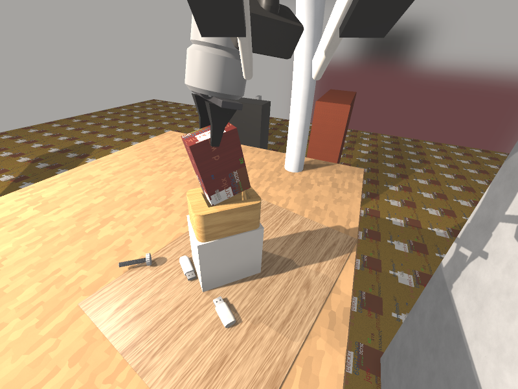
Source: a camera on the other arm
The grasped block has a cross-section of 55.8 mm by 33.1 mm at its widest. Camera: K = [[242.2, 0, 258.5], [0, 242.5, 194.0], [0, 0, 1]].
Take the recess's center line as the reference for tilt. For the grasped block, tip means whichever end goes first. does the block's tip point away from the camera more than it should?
yes
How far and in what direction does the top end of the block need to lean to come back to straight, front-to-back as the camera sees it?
6° away from the camera
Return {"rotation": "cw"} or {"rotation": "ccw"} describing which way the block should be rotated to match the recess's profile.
{"rotation": "cw"}
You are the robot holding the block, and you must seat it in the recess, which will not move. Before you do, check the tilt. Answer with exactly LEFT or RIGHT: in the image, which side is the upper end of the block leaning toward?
LEFT
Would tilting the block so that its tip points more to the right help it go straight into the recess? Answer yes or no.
no
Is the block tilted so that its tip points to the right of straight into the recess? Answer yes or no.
yes
